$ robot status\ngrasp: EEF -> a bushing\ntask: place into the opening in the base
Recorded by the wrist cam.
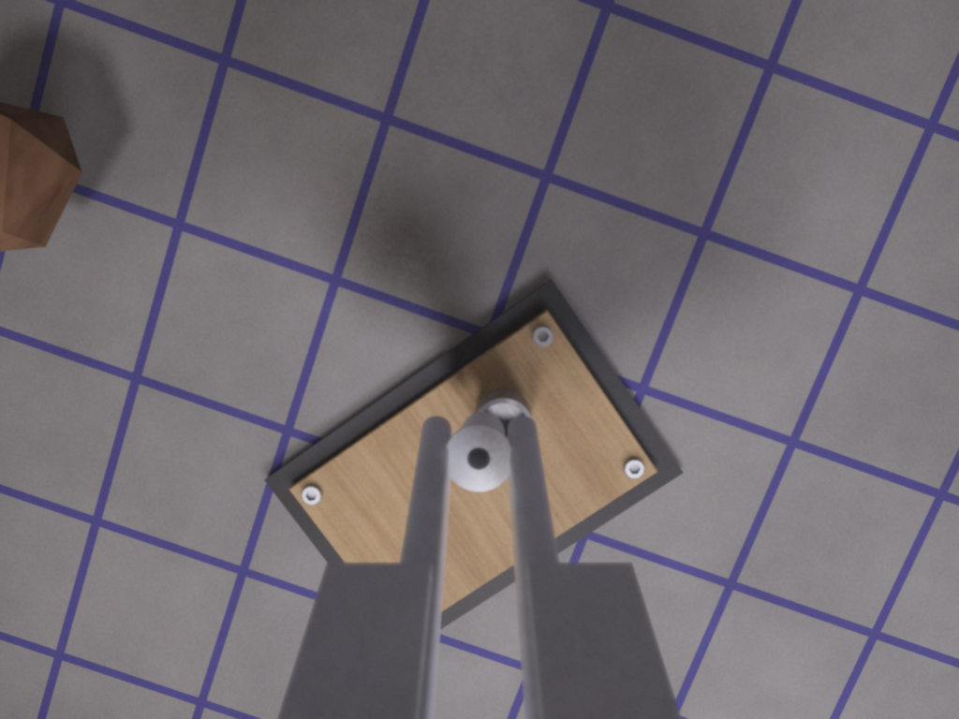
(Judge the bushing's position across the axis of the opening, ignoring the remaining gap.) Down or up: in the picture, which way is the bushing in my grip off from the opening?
up

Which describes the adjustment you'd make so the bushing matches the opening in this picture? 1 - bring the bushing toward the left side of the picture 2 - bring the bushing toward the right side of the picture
2

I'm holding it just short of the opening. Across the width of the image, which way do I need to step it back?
To the right.
